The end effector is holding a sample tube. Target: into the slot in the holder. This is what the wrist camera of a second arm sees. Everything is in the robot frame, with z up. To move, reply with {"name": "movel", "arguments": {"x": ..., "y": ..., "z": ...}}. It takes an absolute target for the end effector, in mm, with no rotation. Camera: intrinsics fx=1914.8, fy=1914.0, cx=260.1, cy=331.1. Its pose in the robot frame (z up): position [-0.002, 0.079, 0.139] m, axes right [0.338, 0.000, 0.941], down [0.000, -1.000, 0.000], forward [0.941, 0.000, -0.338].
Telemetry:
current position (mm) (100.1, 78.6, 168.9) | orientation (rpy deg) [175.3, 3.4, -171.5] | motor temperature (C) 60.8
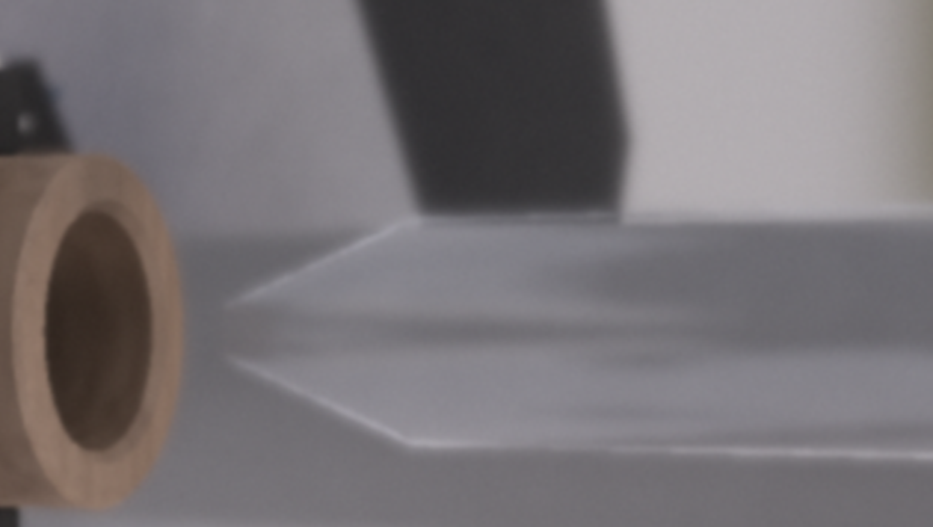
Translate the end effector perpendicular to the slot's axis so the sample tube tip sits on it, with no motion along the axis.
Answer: {"name": "movel", "arguments": {"x": 100.1, "y": 78.6, "z": 168.9}}
